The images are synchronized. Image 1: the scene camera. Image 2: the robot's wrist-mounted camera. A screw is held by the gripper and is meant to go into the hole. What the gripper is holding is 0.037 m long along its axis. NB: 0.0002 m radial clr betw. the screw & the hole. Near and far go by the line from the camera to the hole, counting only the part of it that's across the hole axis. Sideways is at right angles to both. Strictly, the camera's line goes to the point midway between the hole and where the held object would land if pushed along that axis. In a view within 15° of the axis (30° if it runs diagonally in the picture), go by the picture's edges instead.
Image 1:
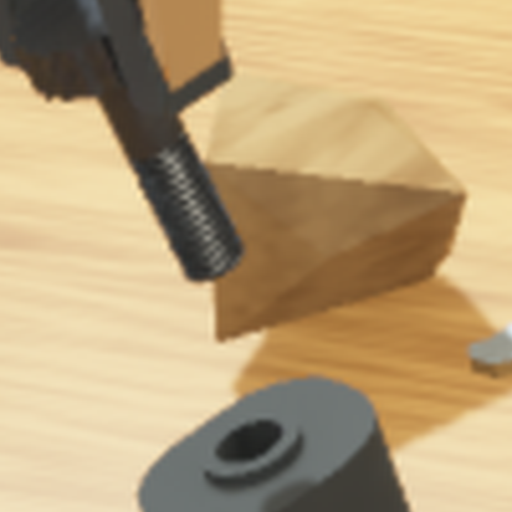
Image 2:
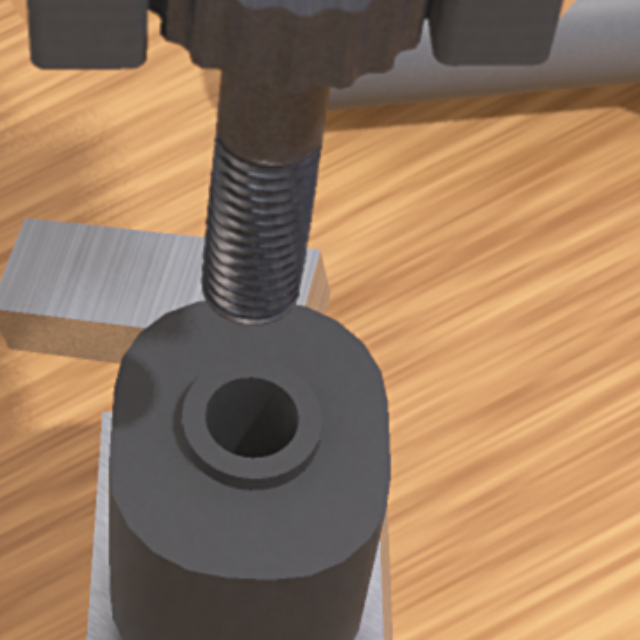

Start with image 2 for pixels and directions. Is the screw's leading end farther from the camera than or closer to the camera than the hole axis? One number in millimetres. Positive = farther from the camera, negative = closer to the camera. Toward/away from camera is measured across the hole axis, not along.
-3

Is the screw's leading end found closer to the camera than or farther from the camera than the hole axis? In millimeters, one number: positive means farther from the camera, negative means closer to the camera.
-3

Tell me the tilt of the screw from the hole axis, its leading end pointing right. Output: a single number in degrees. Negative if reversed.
-1

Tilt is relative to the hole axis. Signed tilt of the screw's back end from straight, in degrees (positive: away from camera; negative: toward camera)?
+5°

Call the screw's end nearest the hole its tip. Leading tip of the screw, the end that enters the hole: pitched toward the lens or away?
Toward the lens
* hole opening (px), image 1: [249, 441]
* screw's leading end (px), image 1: [214, 263]
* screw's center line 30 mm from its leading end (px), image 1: [114, 57]
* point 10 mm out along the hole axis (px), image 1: [223, 373]
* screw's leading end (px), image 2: [250, 289]
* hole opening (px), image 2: [251, 417]
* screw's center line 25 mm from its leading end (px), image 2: [278, 55]
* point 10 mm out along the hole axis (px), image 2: [258, 355]
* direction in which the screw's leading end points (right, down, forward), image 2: [-0.04, 0.69, 0.72]
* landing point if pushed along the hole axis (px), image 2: [234, 447]
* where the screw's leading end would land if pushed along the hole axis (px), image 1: [277, 430]

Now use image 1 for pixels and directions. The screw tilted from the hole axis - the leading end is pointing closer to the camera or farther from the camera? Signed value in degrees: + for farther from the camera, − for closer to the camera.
1

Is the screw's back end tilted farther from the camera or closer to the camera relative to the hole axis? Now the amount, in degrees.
closer, 1°
